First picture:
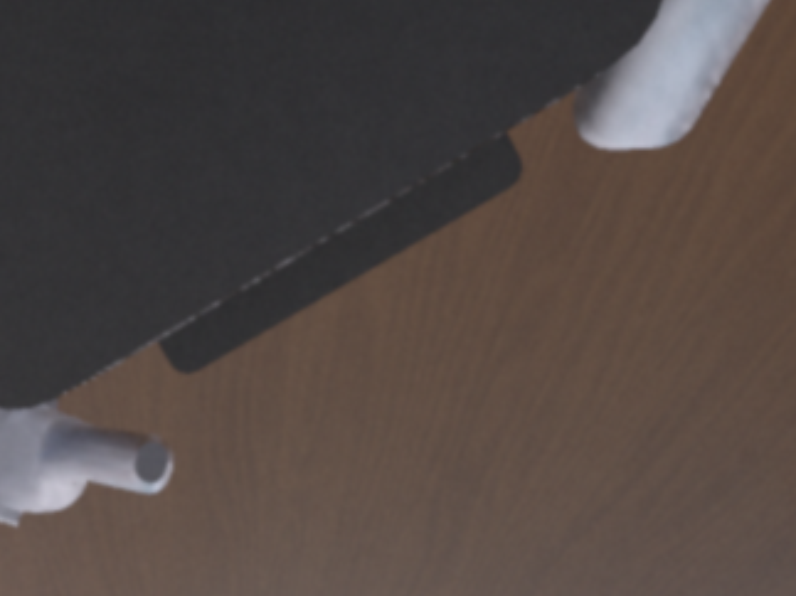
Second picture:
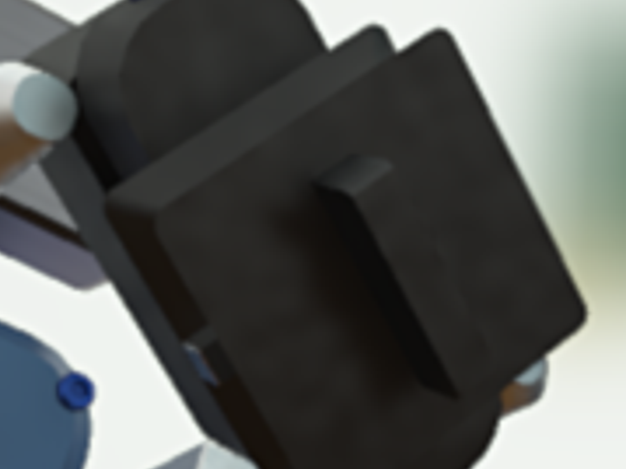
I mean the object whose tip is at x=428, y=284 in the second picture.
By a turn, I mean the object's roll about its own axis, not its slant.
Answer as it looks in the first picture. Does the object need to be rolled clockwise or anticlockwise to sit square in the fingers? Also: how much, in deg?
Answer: clockwise, 31.2°
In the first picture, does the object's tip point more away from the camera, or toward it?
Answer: away
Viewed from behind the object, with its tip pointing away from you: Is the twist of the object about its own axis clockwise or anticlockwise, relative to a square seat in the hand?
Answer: anticlockwise
